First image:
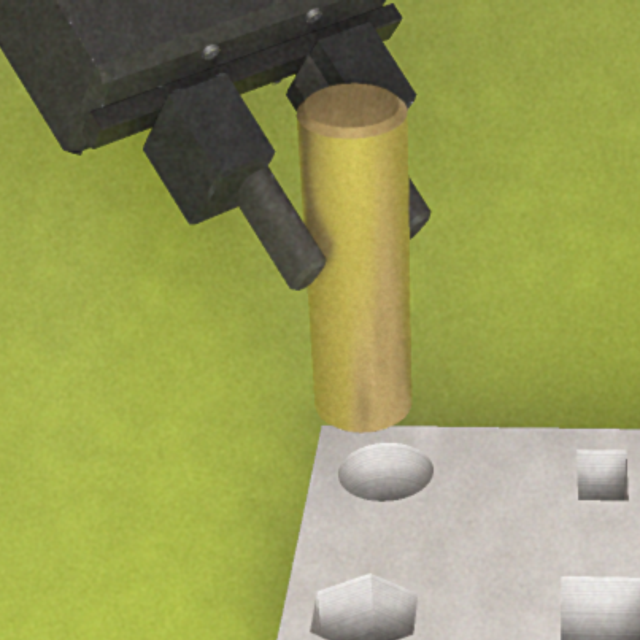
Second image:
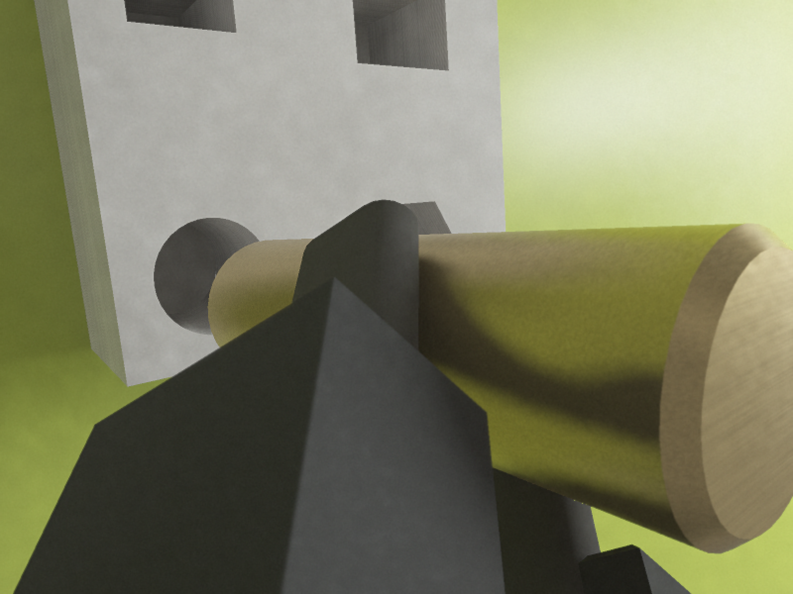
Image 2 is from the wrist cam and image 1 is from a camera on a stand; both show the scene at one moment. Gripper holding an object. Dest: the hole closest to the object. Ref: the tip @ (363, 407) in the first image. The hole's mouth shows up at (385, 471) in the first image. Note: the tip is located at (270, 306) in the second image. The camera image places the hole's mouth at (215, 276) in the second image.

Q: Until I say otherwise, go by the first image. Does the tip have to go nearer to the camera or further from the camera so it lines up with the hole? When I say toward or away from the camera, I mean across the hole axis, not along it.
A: Further
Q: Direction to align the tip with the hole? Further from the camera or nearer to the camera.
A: Further
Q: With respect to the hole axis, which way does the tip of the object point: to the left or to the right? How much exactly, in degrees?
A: 2° left
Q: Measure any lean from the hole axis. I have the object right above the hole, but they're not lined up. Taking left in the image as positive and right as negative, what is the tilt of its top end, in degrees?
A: -2°
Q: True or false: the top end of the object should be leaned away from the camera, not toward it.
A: True
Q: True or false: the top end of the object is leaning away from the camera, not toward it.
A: False
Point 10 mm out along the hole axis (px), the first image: (384, 445)
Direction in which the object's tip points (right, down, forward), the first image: [0.01, 0.78, 0.63]
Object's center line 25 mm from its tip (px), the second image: (329, 316)
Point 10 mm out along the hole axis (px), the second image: (230, 279)
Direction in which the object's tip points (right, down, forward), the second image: [-0.61, -0.06, 0.79]
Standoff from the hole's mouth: 25.7 mm
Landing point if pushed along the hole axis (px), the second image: (228, 294)
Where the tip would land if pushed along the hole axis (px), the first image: (368, 476)
